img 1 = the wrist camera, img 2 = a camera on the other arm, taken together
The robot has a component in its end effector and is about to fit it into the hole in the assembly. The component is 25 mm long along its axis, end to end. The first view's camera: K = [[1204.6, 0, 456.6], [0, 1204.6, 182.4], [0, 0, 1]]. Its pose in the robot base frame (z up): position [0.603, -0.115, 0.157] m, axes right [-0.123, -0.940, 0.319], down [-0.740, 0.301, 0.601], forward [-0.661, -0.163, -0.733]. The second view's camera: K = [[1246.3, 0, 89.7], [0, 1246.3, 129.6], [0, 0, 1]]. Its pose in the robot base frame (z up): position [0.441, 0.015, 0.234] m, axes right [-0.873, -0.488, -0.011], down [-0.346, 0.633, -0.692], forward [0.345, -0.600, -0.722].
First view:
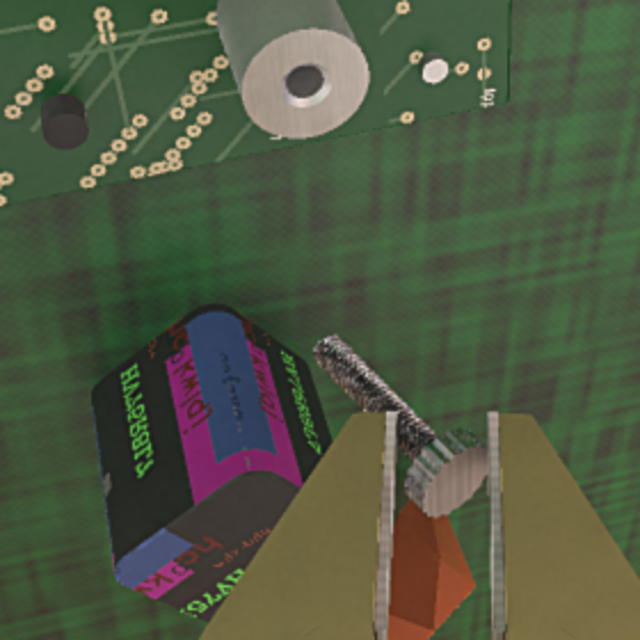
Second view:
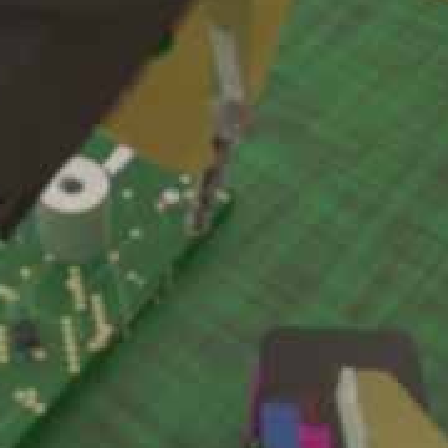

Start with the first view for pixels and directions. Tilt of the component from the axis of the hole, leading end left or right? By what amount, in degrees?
left, 20 deg
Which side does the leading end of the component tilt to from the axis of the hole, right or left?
left
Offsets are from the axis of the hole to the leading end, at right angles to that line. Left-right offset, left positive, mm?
8.3 mm
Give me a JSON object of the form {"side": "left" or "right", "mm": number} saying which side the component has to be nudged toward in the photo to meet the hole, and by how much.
{"side": "right", "mm": 8.3}
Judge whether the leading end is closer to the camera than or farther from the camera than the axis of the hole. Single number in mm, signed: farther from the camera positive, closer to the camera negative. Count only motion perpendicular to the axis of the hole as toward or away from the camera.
+29.1
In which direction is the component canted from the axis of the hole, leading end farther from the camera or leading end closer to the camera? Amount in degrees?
closer, 5 deg
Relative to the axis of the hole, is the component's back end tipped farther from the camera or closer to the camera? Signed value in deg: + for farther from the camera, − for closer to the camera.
+5
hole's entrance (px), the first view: (306, 85)
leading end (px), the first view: (326, 347)
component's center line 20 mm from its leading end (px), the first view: (430, 454)
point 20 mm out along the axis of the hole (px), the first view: (353, 196)
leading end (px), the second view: (195, 227)
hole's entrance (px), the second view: (72, 183)
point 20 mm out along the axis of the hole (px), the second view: (69, 113)
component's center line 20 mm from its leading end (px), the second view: (223, 133)
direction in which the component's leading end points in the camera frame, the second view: [-0.21, 0.85, 0.49]
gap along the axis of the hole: 10.6 mm
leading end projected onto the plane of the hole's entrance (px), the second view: (192, 263)
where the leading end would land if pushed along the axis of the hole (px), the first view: (305, 287)
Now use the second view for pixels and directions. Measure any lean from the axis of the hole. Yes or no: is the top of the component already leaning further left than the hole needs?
no
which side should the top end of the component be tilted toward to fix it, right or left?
left
